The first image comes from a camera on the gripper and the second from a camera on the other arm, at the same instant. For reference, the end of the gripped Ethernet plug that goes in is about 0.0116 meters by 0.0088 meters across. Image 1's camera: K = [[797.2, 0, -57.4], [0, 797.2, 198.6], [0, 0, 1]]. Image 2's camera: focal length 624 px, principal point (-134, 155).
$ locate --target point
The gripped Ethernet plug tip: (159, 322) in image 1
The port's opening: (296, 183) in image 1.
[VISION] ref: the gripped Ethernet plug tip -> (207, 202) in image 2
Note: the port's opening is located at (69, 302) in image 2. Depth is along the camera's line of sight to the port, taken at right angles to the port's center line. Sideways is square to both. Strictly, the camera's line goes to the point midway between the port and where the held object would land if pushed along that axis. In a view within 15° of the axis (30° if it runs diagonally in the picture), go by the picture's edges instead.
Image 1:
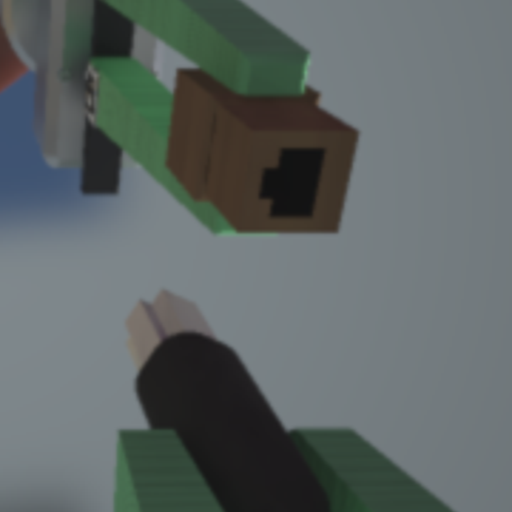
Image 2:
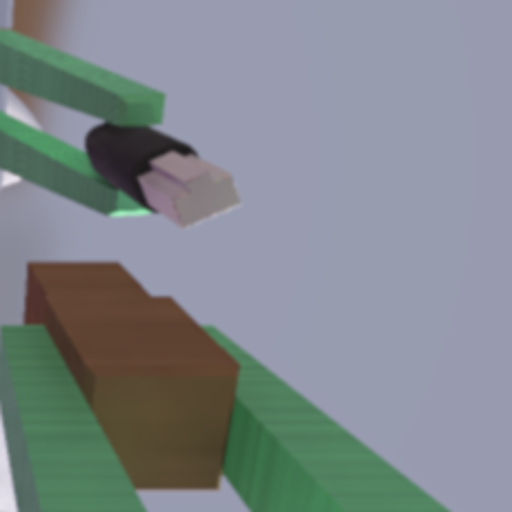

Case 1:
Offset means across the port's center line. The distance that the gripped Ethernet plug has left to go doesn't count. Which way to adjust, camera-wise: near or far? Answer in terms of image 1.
Near.
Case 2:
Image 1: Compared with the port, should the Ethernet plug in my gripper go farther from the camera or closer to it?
It should go closer to the camera.
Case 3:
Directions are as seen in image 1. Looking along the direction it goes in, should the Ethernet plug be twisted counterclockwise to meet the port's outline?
Yes.
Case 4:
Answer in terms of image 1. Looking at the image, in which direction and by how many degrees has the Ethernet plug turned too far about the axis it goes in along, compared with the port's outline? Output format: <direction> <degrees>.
clockwise 26
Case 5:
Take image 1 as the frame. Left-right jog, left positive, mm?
-30.8 mm
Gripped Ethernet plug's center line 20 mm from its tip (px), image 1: (196, 394)
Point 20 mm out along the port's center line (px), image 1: (359, 237)
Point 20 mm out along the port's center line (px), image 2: (41, 259)
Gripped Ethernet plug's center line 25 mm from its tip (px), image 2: (148, 166)
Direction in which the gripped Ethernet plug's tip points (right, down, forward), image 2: [0.00, 0.25, -0.97]
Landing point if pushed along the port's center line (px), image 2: (211, 204)
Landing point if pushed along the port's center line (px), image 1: (157, 317)
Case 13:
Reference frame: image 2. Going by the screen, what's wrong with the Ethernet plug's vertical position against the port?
It's high
